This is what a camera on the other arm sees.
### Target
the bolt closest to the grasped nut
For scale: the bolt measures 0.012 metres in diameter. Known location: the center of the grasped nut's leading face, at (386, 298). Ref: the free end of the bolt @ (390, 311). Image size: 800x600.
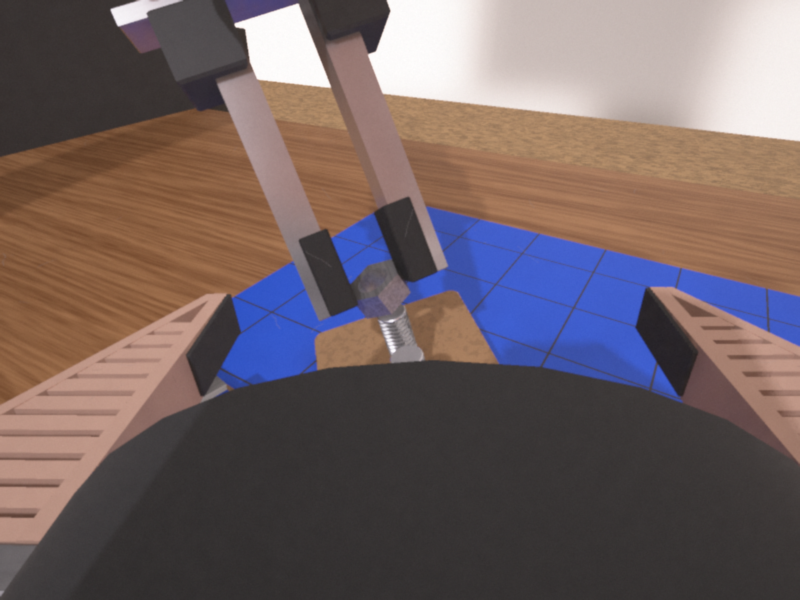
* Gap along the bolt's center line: 5.8 mm

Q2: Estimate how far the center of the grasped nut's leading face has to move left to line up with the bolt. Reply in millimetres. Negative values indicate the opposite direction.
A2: -0.1
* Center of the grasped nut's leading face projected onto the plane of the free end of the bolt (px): (390, 309)
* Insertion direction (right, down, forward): [0.24, 0.78, 0.58]
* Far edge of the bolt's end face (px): (388, 303)

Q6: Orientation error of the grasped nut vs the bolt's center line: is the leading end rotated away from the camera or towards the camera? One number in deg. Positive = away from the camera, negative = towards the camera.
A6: 1

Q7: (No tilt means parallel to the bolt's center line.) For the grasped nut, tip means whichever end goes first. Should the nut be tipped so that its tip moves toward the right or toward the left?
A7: Its tip should move toward the left.

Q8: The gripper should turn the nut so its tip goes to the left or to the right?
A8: So the tip goes to the left.
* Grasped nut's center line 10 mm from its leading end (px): (372, 280)

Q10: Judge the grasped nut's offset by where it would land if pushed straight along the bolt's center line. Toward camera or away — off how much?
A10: 1.4 mm away from the camera.
